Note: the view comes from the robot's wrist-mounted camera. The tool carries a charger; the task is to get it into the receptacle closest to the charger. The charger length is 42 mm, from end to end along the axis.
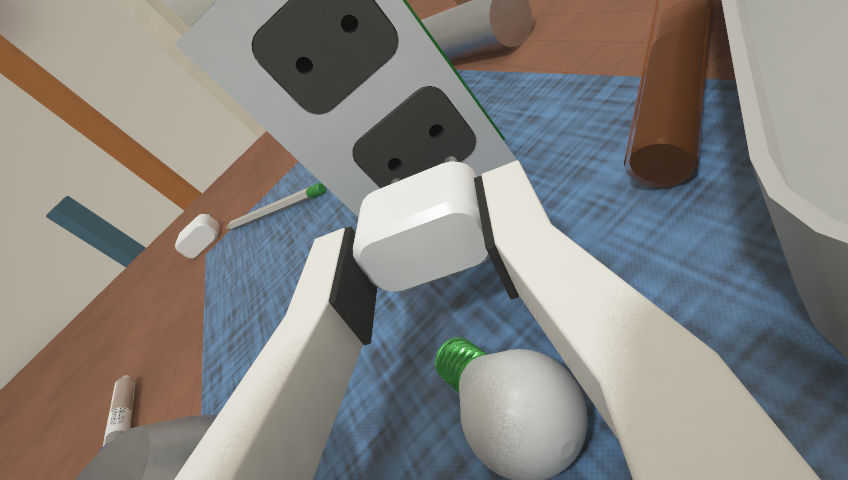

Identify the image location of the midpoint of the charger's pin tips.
(423,172)

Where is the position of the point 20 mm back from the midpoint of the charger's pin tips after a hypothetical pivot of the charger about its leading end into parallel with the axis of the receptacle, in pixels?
(434,201)

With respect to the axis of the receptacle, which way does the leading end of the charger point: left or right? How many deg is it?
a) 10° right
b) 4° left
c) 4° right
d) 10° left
a

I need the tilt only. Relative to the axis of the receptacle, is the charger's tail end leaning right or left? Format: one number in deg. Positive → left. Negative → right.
10

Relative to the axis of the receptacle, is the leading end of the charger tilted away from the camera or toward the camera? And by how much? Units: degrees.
2° toward

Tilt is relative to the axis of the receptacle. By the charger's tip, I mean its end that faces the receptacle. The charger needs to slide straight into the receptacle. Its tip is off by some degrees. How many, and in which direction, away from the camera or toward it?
2 degrees, toward the camera.

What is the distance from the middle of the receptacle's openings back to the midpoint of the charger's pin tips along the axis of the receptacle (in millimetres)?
18.6

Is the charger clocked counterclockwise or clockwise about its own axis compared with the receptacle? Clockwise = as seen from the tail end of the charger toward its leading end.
Clockwise

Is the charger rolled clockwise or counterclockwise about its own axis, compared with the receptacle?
Clockwise

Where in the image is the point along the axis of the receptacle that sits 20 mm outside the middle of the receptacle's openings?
(424,171)

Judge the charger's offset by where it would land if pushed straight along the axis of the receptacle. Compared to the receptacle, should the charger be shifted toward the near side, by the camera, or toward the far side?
Toward the near side, 1.0 mm.

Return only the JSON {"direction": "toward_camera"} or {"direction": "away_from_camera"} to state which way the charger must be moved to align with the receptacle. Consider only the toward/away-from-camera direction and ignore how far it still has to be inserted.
{"direction": "toward_camera"}

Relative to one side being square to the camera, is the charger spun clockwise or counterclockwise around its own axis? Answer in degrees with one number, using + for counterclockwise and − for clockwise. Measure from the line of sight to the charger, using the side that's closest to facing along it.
25

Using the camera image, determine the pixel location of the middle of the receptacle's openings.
(415,148)

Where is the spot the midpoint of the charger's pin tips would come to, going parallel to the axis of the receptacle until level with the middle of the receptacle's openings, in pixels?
(415,151)
